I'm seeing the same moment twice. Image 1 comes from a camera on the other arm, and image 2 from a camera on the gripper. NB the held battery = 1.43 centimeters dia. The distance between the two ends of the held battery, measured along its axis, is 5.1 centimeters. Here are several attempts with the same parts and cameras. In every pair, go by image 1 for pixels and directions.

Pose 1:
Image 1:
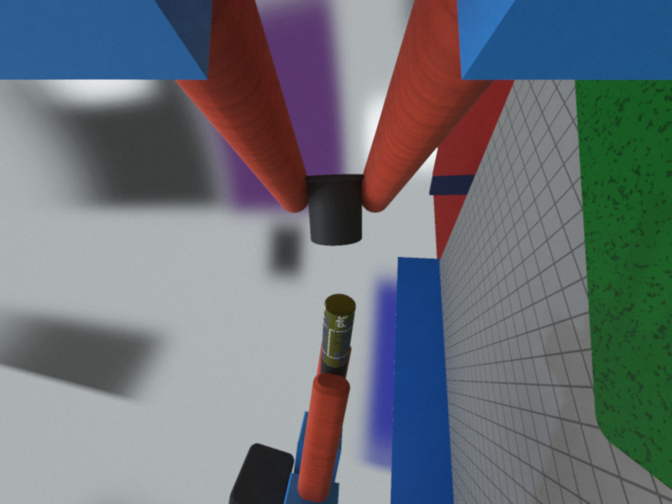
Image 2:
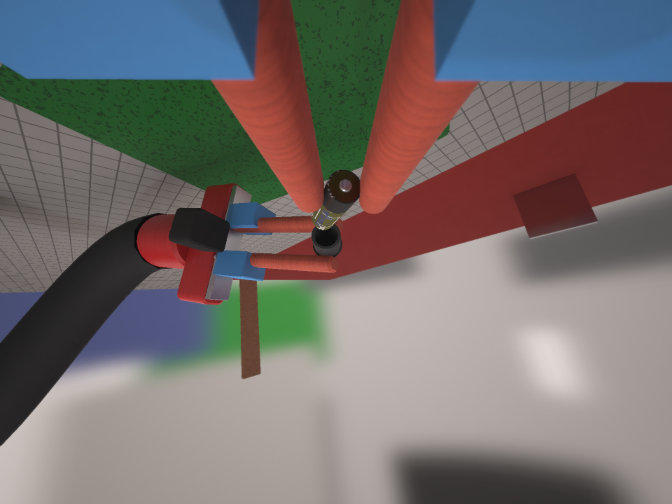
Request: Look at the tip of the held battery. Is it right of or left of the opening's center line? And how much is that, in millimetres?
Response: Right, 0.7 mm

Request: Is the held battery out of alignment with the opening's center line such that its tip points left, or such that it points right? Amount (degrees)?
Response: Right, 6°

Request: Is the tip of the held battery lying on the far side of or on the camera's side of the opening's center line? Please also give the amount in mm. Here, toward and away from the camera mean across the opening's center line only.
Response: Camera's side, 0.1 mm
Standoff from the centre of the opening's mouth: 29.7 mm

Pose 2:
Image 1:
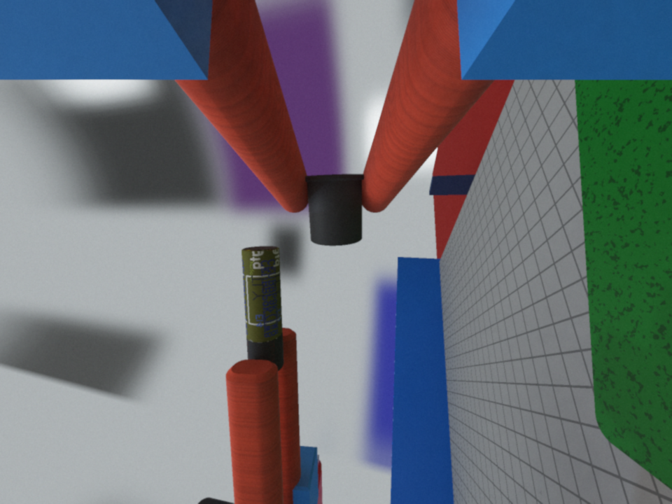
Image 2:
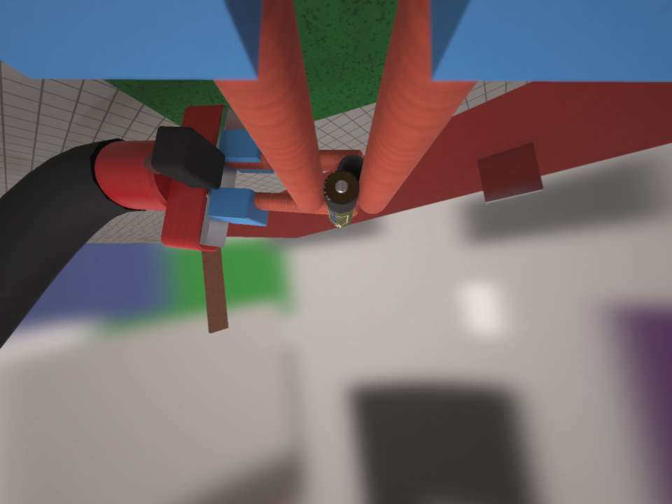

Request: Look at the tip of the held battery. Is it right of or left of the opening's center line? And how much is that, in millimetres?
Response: Left, 30.6 mm

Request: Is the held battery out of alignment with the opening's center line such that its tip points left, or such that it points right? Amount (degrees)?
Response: Right, 3°

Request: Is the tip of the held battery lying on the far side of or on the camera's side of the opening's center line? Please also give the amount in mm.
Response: Camera's side, 0.3 mm
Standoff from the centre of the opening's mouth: 1.1 mm

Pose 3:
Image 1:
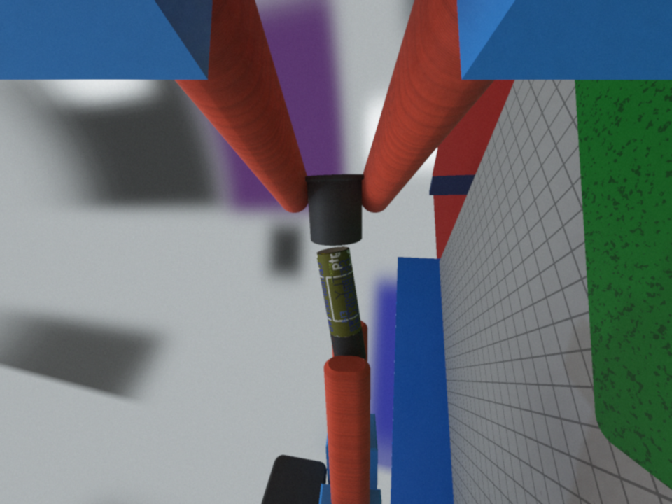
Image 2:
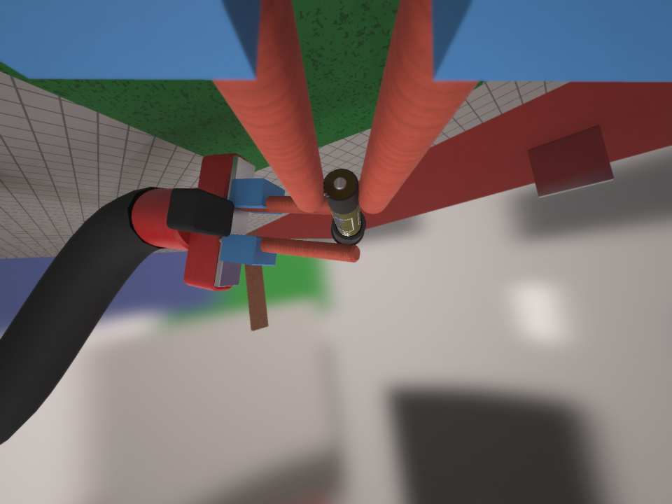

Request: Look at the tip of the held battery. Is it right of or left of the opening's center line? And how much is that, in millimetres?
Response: Left, 1.7 mm

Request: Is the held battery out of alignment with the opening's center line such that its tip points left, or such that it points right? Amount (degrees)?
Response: Left, 7°

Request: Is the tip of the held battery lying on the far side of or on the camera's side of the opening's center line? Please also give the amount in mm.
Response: 0.0 mm
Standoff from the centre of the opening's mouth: 4.5 mm

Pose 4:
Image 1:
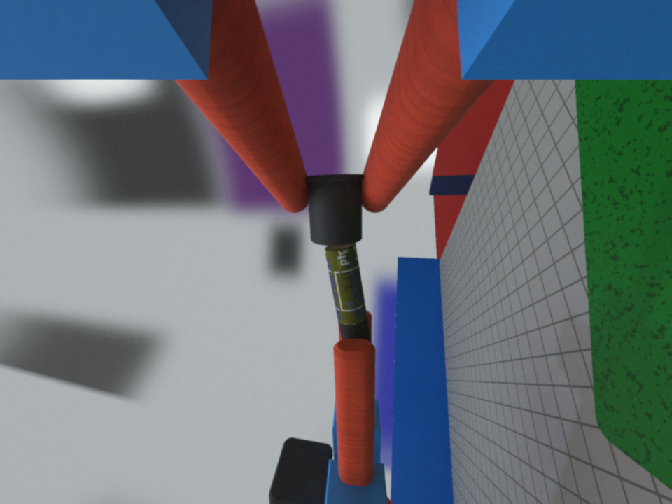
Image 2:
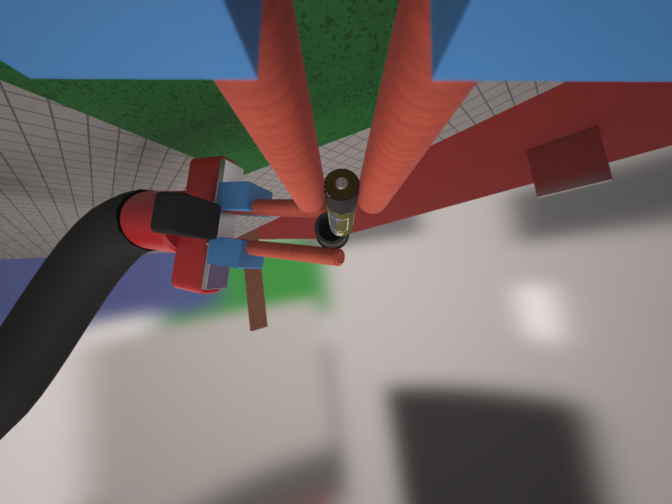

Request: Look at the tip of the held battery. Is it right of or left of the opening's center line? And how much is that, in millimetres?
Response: Right, 1.4 mm

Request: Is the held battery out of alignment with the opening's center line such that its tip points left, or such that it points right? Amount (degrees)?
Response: Left, 8°

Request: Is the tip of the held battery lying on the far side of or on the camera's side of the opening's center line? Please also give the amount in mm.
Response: Far side, 6.1 mm
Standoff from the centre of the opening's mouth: 4.5 mm

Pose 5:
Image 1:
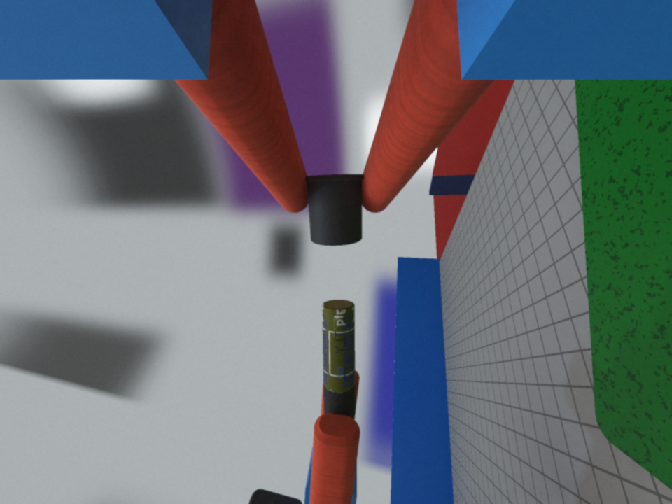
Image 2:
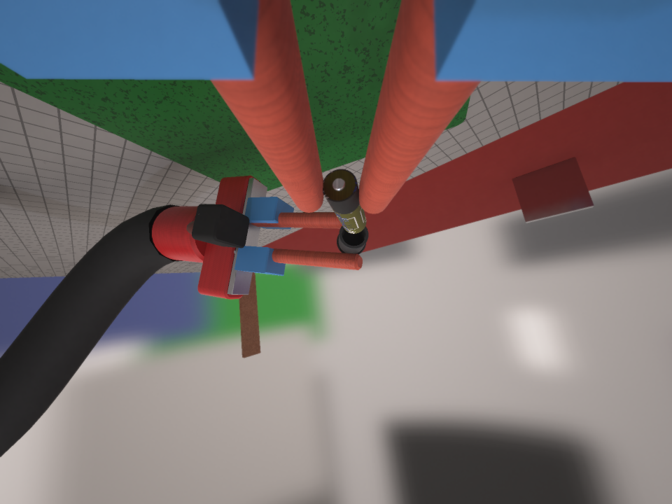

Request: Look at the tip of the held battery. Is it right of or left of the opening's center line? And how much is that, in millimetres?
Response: Left, 0.1 mm

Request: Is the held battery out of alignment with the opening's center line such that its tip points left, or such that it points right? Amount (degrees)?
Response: Right, 1°

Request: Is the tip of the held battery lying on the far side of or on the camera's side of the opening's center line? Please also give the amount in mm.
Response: Camera's side, 2.0 mm
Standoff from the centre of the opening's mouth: 28.6 mm

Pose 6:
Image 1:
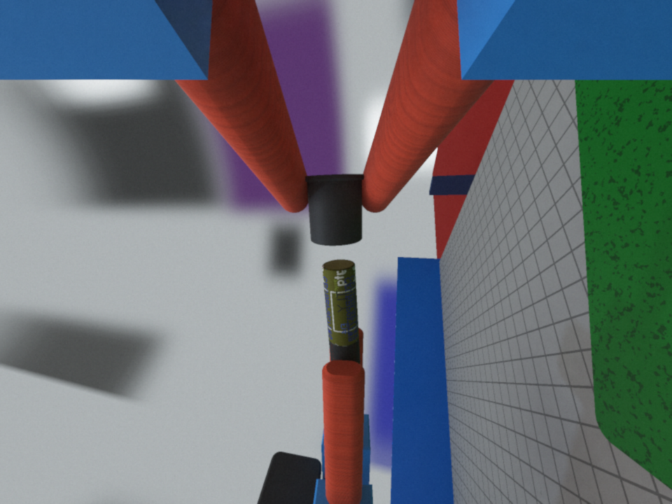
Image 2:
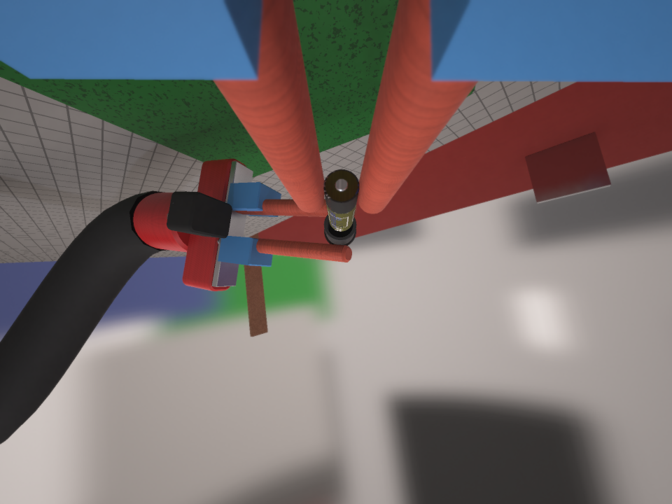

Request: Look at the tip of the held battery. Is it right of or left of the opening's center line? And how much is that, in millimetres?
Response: Right, 0.5 mm

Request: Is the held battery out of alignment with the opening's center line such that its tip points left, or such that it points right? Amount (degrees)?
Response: Left, 2°

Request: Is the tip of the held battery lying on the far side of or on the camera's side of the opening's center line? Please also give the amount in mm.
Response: Far side, 0.5 mm
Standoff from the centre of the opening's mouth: 11.1 mm
